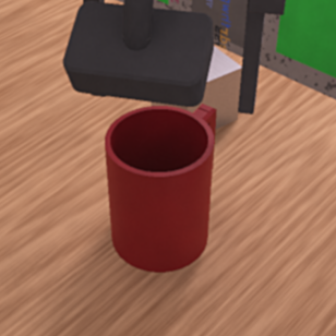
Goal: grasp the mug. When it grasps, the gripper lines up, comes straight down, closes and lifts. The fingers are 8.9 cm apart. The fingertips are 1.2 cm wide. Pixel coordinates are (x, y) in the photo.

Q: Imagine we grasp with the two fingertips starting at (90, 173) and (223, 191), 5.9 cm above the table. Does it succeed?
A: Yes.
